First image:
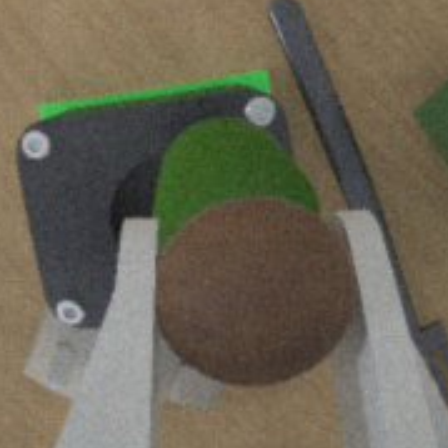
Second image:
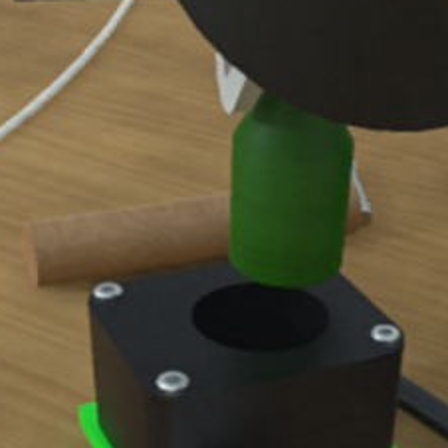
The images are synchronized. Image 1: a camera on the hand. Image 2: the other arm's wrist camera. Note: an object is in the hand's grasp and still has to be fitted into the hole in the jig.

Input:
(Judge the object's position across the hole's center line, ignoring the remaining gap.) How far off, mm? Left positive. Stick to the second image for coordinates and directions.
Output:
-5.2 mm
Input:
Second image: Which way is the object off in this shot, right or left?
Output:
It's off to the right.
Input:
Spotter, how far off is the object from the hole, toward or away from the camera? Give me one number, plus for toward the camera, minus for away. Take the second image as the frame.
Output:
-12.8 mm
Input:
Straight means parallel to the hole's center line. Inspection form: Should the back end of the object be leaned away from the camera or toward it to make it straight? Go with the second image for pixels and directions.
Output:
The back end should be leaned 4° away from the camera.
